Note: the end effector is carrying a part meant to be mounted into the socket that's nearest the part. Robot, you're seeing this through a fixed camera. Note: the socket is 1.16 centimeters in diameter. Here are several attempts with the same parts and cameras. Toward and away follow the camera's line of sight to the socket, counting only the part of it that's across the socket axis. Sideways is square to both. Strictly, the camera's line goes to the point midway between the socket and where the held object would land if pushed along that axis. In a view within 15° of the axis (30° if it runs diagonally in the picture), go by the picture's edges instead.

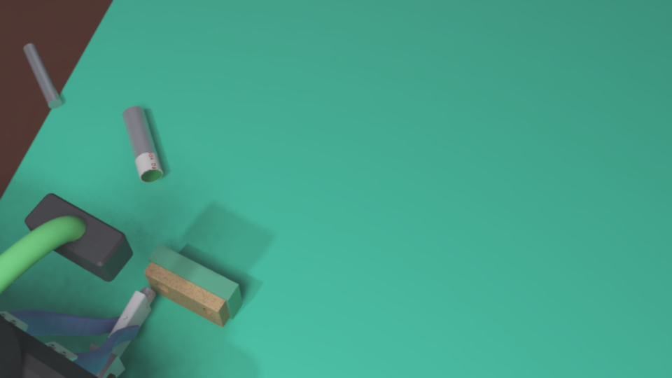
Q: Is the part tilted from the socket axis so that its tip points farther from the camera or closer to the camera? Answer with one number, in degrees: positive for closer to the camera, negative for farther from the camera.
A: -3.2

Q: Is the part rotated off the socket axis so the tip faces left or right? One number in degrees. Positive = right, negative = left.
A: -3.4

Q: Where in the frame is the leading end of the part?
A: [149, 290]

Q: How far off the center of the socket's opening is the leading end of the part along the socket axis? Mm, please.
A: 6.5 mm

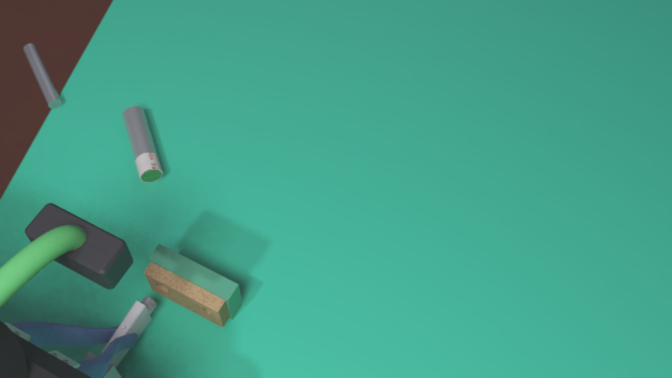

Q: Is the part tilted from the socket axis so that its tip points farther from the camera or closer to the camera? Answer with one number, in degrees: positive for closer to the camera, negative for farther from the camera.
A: 0.0

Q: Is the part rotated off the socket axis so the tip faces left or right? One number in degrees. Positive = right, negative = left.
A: 0.0

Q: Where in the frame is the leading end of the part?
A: [150, 300]

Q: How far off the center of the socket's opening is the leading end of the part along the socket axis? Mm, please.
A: 11.0 mm

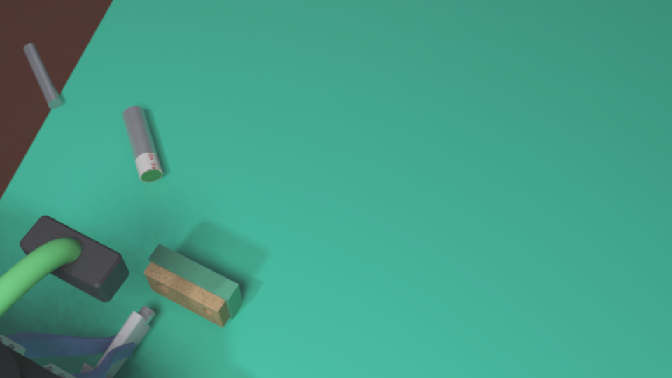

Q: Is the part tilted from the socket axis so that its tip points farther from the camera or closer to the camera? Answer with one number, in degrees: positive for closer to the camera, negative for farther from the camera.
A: 5.3

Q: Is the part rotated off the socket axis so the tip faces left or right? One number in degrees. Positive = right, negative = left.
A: 0.6

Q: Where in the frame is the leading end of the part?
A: [149, 309]

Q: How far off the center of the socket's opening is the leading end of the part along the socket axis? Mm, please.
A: 17.7 mm

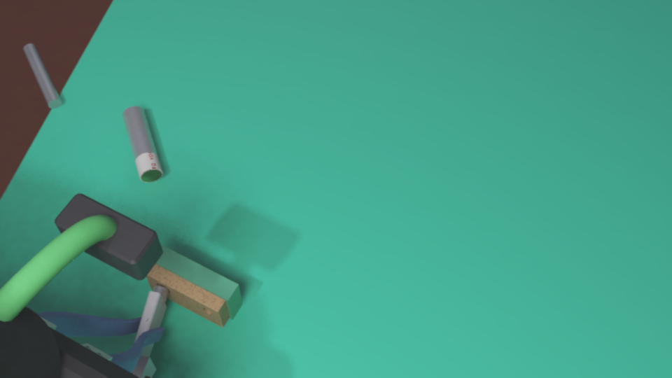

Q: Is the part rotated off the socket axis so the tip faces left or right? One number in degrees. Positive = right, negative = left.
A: -16.6

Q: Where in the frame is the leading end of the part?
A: [161, 288]

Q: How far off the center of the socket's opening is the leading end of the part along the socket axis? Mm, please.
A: 1.7 mm

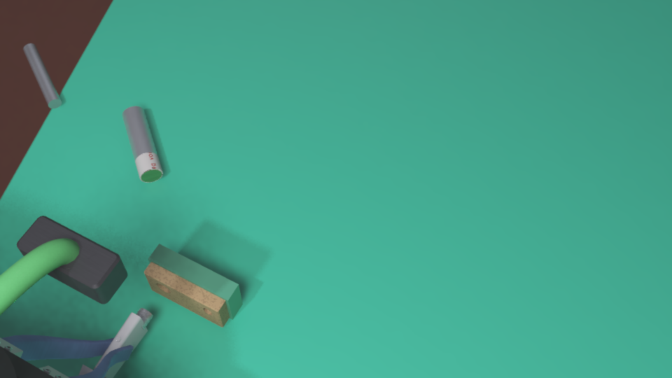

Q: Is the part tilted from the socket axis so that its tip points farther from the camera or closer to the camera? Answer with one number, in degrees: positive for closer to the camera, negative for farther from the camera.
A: 0.0

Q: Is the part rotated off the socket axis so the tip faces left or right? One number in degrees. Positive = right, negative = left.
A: 0.0

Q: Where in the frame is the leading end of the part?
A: [146, 312]

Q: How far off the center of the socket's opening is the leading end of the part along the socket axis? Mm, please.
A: 20.5 mm

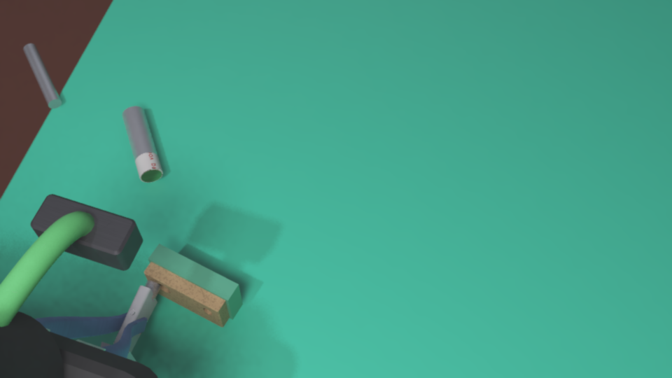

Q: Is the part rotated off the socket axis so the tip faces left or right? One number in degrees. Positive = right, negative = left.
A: -9.1

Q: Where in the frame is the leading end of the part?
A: [153, 283]

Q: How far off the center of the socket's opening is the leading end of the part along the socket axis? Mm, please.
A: 1.0 mm

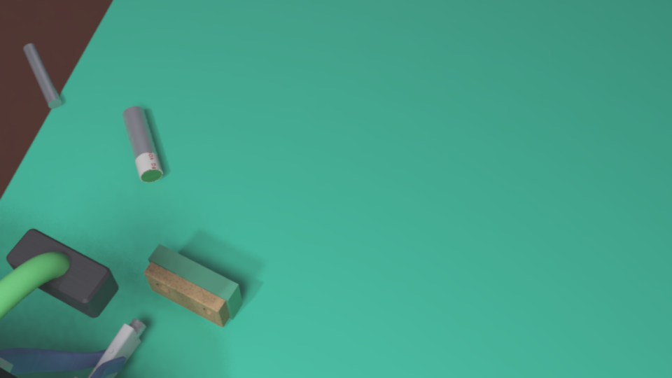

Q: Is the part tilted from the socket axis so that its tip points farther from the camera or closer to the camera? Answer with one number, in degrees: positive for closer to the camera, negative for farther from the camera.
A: 0.0

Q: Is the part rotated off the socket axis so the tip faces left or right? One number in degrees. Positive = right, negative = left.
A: 0.0

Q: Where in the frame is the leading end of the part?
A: [139, 322]

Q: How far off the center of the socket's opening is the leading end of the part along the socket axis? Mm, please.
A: 29.3 mm

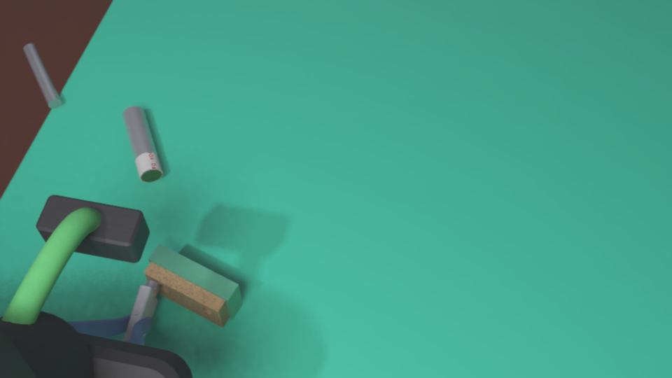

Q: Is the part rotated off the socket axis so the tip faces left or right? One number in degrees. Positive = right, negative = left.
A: -15.8

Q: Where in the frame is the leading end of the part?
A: [152, 283]

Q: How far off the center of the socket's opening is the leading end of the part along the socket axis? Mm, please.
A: 1.6 mm
